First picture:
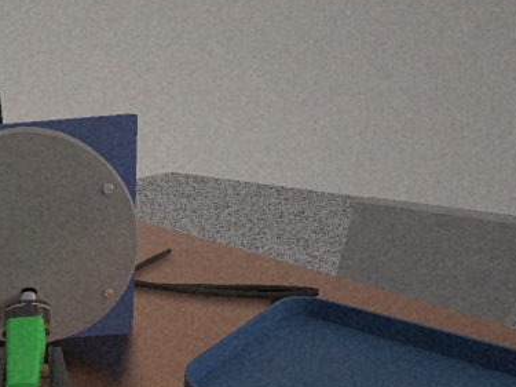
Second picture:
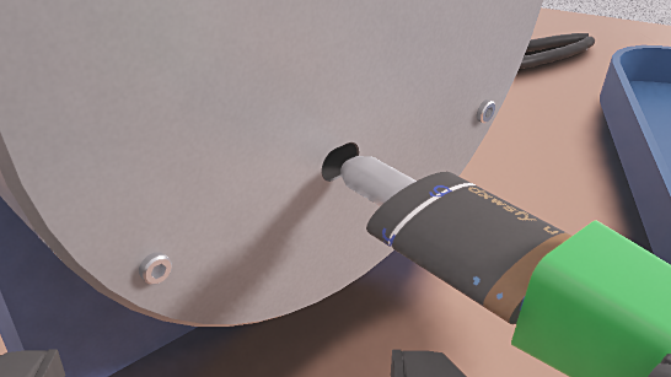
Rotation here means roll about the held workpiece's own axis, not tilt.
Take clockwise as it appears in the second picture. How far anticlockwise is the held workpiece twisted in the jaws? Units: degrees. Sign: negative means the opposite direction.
4
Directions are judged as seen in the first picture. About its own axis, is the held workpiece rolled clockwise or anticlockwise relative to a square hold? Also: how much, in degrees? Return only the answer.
Anticlockwise, 4°
